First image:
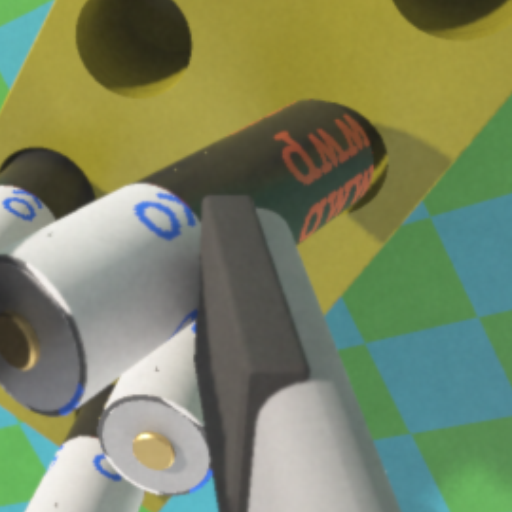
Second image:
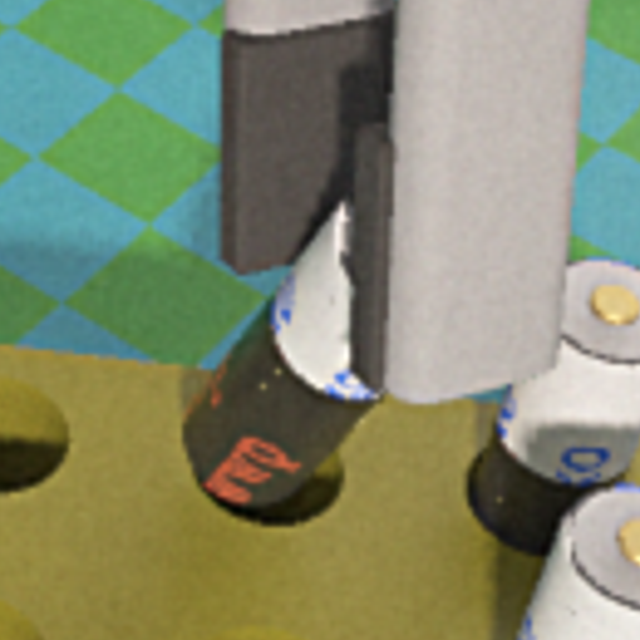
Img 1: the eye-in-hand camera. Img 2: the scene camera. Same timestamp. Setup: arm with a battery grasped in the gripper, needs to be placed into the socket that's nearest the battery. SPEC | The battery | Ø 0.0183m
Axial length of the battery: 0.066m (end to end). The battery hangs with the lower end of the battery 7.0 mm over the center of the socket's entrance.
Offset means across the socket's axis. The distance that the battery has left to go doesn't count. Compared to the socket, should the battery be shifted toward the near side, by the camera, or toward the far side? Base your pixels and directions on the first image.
Toward the far side, 4.1 mm.
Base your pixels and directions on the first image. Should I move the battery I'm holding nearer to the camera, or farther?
I should move it farther.
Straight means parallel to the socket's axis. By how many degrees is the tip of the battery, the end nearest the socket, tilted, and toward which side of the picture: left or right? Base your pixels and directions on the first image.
22° to the right
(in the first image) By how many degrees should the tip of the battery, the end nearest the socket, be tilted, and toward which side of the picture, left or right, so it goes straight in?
22° to the left
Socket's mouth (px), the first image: (321, 159)
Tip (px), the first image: (319, 154)
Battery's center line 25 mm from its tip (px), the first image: (231, 208)
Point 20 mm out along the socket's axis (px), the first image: (306, 215)
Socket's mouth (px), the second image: (267, 465)
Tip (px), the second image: (248, 439)
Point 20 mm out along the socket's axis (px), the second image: (291, 366)
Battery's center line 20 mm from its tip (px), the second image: (293, 387)
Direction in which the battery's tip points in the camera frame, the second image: [-0.21, 0.38, 0.90]
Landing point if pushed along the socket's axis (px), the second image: (240, 472)
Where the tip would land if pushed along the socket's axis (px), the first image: (324, 137)
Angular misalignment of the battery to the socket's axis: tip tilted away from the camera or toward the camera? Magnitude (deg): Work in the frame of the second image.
Away, 19 deg
